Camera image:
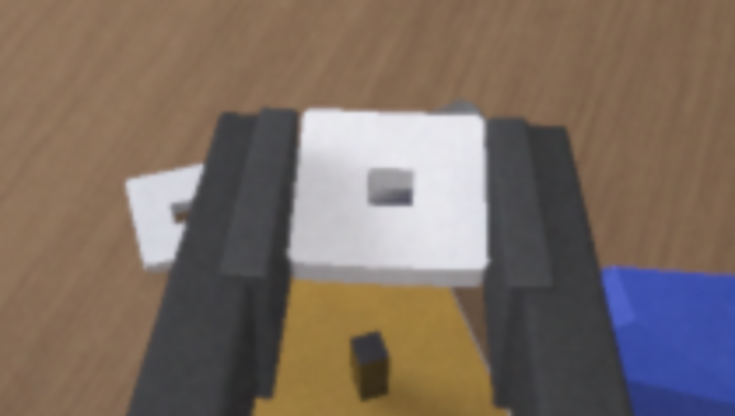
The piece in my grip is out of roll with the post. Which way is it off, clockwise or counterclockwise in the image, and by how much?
Clockwise, by 21°.
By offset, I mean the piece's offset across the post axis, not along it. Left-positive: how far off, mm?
-3.5 mm
